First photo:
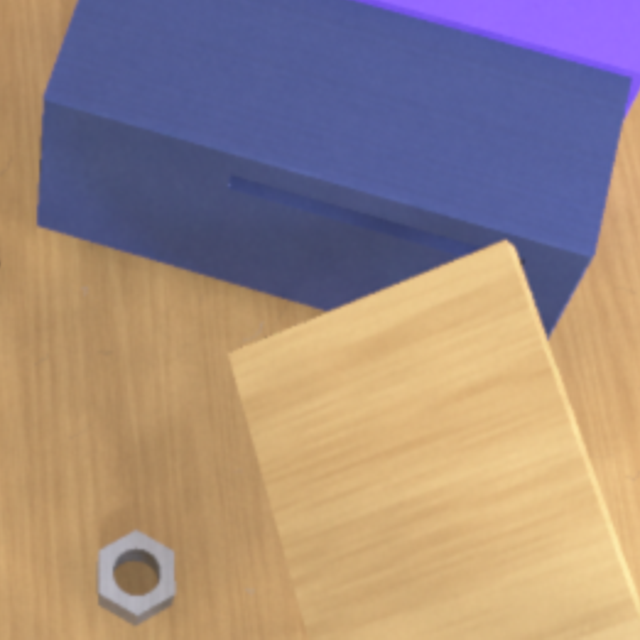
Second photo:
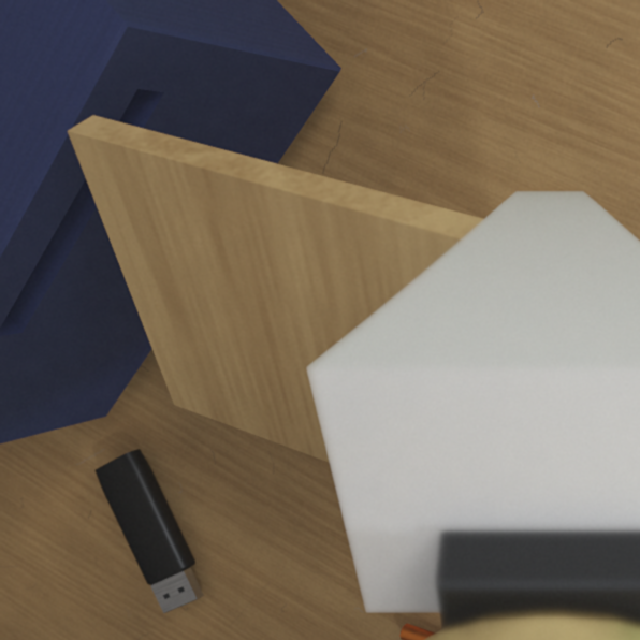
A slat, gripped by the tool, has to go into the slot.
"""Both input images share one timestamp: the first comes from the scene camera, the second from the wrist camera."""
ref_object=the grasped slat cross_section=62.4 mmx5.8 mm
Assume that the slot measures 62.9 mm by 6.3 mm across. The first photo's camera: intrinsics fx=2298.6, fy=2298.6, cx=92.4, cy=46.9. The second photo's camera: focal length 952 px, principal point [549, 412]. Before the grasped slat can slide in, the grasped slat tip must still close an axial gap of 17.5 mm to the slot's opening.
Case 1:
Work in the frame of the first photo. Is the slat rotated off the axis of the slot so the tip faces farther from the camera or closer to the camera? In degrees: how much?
2° closer
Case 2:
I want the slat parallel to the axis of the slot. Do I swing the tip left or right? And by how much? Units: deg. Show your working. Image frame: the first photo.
Tip at [368, 300]
50 mm back along its center line: [443, 534]
If it were straight, that would be at [309, 527]
The difference has a component of 132.0 px right
At about 5.26 px/mm, that's 132.0 / 5.26 = 25.1 mm
Its rear end leans asin(25.1 / 50) = 30° that way, so its tip points left
Final answer: 30° right
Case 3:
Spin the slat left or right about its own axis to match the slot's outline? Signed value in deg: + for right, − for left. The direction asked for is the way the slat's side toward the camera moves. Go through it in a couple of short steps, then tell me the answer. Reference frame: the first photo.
Across its tip, its midline runs from [233, 355] to [510, 243]
Matched to the slot, that would run from [221, 331] to [513, 271]
So it's rolled about 30° left
Final answer: 30
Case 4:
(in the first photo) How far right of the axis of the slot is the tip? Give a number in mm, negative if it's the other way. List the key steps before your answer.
Tip at [368, 300], slot at [374, 223]
Gap along the axis ≈ 17.5 mm
Pushed straight in, it lands at [388, 226]
Its miss has a component of 13.8 px right
Scale that way ≈ 4.87 px/mm
Offset = 13.8 / 4.87 = 2.8 mm
Final answer: 2.8
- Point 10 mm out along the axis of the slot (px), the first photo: [363, 265]
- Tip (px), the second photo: [137, 276]
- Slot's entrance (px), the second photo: [75, 221]
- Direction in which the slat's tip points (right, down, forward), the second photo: [-0.91, -0.30, 0.30]
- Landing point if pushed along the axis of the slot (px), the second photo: [79, 210]
